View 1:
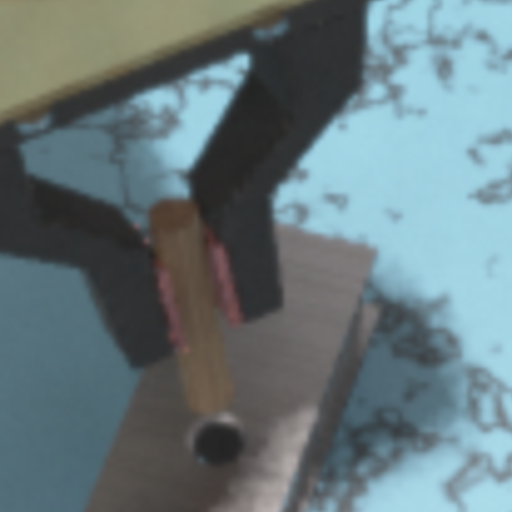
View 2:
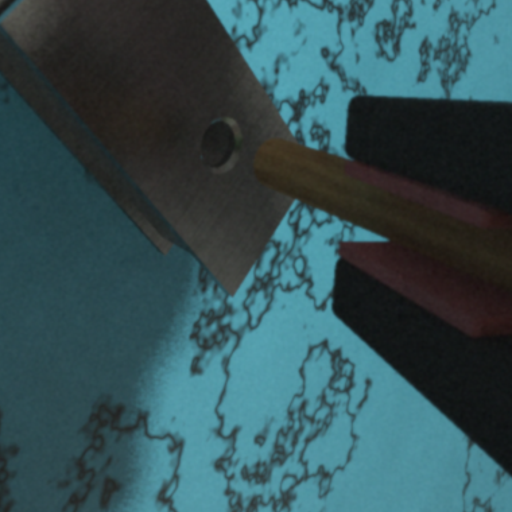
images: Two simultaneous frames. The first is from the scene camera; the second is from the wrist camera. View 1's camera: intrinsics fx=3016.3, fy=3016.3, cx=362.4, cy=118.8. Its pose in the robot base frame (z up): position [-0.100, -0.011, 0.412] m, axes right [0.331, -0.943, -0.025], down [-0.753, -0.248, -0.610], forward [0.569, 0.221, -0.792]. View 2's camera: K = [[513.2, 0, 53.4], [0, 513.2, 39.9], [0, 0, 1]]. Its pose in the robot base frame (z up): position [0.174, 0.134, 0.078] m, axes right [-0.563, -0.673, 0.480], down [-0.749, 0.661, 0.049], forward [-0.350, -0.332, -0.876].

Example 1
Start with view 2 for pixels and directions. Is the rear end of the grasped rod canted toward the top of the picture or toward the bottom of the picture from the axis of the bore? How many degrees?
down, 3°
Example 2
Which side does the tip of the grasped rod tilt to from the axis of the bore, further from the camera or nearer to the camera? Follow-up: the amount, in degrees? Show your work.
If it were straight, the grasped rod would be seen about 54° from end-on
It's seen about 45° from end-on
Its rear end leans 54 - 45 = 9° nearer to the camera, so its tip points further from the camera
Final answer: further, 9°
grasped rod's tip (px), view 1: (210, 395)
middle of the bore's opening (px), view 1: (217, 440)
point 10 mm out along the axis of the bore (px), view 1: (213, 404)
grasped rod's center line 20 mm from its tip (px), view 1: (191, 305)
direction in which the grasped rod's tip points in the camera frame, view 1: [0.10, 0.72, 0.69]
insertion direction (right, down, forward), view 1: [0.02, 0.61, 0.79]
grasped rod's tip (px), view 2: (273, 162)
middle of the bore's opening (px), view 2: (222, 145)
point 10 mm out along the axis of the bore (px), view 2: (274, 161)
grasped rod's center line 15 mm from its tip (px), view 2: (369, 197)
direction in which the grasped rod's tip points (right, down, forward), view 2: [-0.33, -0.04, 0.94]
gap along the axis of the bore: 10.8 mm
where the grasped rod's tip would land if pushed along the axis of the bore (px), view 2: (216, 145)
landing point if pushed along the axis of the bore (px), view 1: (214, 434)
